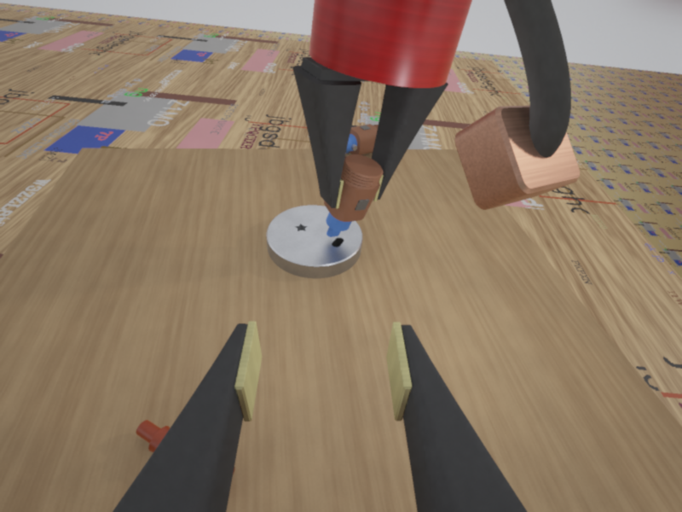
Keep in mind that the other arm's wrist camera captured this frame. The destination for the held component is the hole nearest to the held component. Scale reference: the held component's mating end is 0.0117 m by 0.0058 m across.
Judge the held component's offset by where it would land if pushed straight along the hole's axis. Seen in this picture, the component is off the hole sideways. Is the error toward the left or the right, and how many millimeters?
Toward the left, 5 mm

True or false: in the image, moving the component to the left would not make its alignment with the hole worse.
False

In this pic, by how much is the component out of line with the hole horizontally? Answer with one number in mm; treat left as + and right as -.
+5 mm

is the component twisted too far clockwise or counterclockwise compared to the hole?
clockwise

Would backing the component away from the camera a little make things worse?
Yes

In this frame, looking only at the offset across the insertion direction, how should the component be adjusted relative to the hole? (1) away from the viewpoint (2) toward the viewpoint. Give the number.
2

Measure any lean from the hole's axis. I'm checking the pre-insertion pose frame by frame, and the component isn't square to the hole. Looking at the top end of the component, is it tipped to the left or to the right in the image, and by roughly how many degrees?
To the right, about 15°

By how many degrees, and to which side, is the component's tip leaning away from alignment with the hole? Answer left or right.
15 degrees, left
